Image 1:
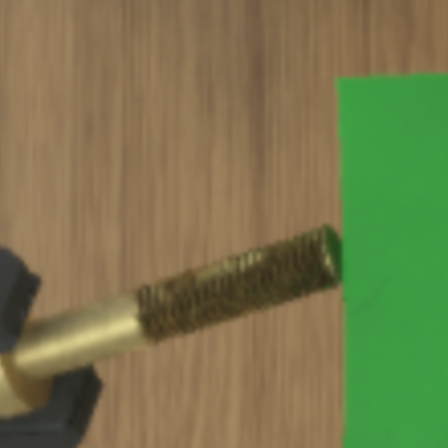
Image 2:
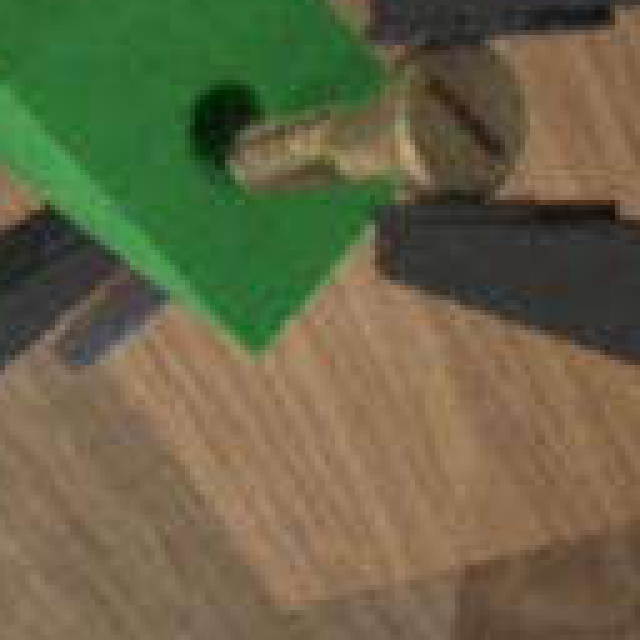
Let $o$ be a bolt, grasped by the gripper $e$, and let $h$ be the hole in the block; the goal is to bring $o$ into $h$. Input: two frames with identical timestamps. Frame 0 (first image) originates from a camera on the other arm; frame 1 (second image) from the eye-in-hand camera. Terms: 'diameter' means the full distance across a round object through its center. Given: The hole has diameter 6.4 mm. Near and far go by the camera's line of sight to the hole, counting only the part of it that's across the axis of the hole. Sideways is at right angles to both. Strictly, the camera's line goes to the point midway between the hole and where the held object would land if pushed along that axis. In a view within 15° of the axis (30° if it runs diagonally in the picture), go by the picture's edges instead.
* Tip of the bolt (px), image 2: [259, 158]
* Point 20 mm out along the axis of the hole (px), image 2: [366, 204]
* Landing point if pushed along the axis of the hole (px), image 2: [250, 153]
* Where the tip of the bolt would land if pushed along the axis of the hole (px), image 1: [355, 253]
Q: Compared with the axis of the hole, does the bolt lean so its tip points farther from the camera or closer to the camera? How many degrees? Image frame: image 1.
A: Closer, 11°
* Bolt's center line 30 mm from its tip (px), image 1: [11, 357]
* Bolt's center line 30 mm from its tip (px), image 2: [448, 121]
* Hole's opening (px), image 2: [235, 130]
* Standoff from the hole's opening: 1.4 mm
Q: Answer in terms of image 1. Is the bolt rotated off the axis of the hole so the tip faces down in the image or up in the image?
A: Up
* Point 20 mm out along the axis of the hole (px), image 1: [109, 288]
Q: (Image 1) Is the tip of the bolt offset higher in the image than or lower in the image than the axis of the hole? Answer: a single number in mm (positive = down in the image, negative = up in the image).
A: -2.3
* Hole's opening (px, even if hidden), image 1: [356, 283]
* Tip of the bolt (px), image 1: [337, 253]
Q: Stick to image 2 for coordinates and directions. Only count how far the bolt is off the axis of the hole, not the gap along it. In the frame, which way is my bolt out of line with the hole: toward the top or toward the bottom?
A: bottom
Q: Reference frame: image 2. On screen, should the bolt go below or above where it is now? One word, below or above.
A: above
